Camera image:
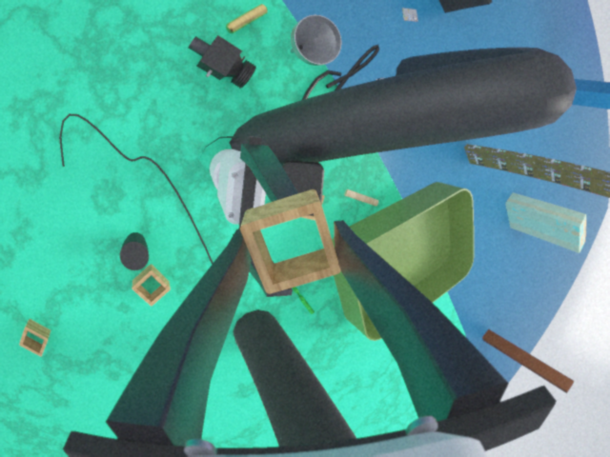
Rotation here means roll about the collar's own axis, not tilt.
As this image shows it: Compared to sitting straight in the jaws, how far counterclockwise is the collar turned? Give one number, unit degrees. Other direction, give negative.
13.1
